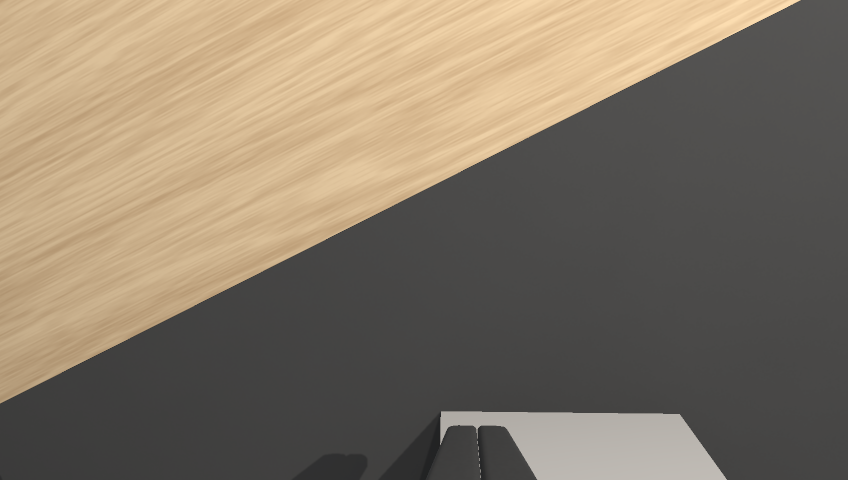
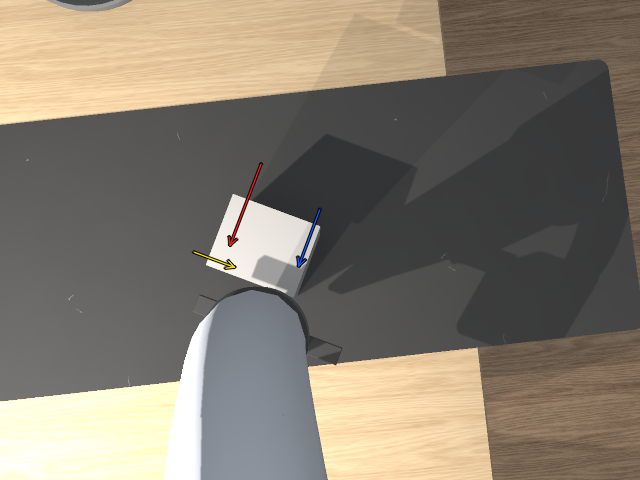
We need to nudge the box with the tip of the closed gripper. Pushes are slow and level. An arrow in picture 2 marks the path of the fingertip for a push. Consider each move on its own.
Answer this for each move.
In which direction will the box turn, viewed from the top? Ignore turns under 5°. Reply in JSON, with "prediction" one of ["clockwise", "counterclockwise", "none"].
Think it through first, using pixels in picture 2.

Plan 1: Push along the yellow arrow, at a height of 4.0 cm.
Center of mass: (267, 248)
Path: (193, 252) to (234, 267)
Looking along the push, its line passes 2.4 cm right of the center of mass.
Pushing on the right turns it counterclockwise.
Answer: {"prediction": "counterclockwise"}

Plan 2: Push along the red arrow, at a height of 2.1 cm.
Center of mass: (267, 248)
Path: (261, 163) to (230, 245)
Looking along the push, its line passes 3.2 cm right of the center of mass.
Pushing on the right turns it counterclockwise.
Answer: {"prediction": "counterclockwise"}
